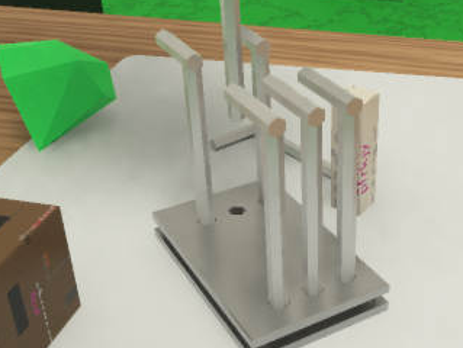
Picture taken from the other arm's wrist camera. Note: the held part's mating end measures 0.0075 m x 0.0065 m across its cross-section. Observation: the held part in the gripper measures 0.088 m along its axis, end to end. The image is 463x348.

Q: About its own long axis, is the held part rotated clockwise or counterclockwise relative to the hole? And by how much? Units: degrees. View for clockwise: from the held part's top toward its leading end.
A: Hard to tell from this view: somewhere between 8° clockwise and 30° counterclockwise. A closer look or another angle would help.
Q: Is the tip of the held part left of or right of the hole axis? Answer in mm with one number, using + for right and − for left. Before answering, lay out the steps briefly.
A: Leading end at [237, 118], hole at [237, 210]
Gap along the axis ≈ 44.4 mm
Pushed straight in, it lands at [243, 206]
Its miss has a component of 6.1 px right
Scale that way ≈ 2.23 px/mm
Offset = 6.1 / 2.23 = 2.7 mm
Answer: 2.7
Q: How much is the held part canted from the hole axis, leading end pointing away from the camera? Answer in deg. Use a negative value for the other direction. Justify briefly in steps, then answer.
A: Leading end at [237, 118]
30 mm back along its center line: [232, 50]
If it were straight, that would be at [232, 50]
The difference has a component of 0.0 px farther from the camera
At about 0.89 px/mm, that's 0.0 / 0.89 = 0.0 mm
Its top leans asin(0.0 / 30) = 0° that way
Answer: 0
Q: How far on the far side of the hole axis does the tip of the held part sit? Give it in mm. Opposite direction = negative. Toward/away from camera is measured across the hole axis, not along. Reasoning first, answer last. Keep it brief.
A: Leading end at [237, 118], hole at [237, 210]
Gap along the axis ≈ 44.4 mm
Pushed straight in, it lands at [243, 206]
Its miss has a component of 3.4 px farther from the camera
Scale that way ≈ 1.19 px/mm
Offset = 3.4 / 1.19 = 2.9 mm
Answer: 2.9
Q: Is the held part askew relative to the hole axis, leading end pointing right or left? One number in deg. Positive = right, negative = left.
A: 0
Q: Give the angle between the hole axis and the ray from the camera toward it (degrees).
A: 57
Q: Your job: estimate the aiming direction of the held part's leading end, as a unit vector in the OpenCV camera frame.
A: [0.00, 0.86, 0.51]
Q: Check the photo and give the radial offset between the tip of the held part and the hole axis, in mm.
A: 4.0
